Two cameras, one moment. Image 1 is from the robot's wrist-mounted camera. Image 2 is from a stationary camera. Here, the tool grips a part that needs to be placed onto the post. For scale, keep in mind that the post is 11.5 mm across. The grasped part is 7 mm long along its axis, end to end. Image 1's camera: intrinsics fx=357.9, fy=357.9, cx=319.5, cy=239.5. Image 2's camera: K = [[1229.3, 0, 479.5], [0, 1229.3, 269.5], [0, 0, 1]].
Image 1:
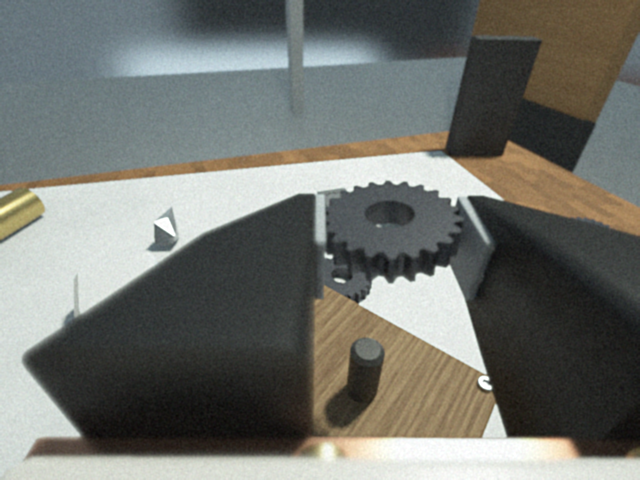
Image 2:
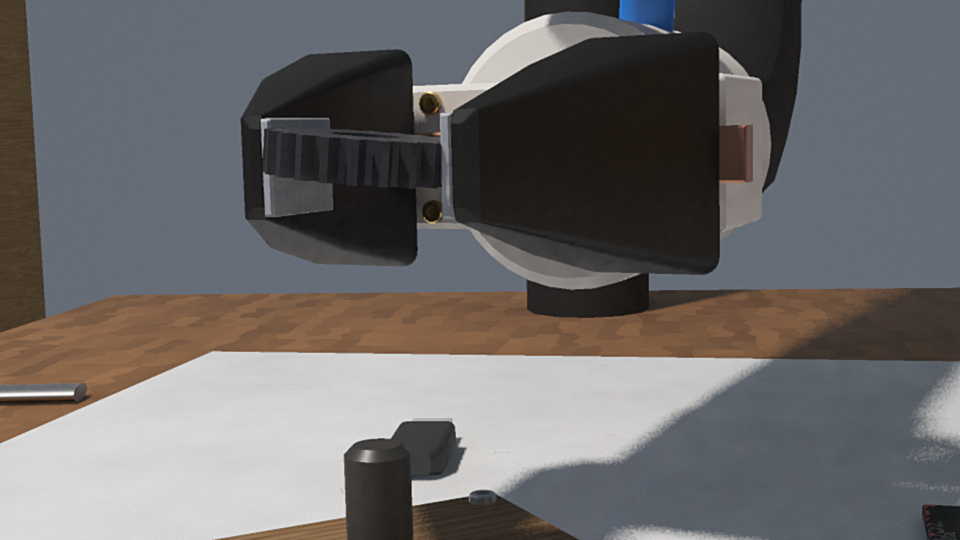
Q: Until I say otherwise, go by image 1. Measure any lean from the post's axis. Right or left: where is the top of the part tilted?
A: left
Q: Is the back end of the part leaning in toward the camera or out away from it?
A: toward
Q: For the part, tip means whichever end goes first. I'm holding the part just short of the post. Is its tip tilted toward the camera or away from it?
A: Away from the camera.
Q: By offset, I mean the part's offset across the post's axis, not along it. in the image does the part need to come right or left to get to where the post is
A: left
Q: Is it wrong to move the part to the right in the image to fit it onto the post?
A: Yes
